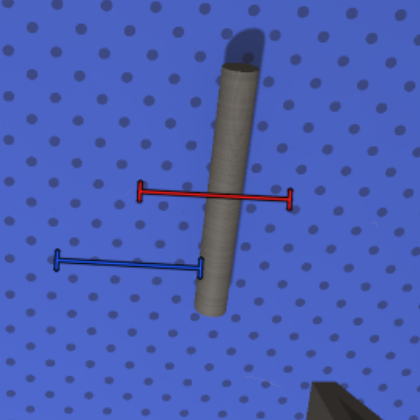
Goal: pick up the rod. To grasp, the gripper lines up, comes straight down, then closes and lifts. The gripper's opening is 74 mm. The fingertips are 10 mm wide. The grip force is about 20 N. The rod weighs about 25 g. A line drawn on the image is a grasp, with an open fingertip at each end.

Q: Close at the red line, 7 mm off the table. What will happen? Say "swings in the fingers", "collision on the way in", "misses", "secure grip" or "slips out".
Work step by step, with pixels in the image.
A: Open fingertips: (139, 191) and (289, 199)
Way in: clear.
The fingers overlap it by 9 mm from their tips.
Width at the pads: 16 mm
Once gripped, the pads press on it head-on.
Weight: about 25 g
Center of mass: (224, 195), 1 mm horizontally from the middle of where it's gripped
The pads can hold that.
Answer: secure grip
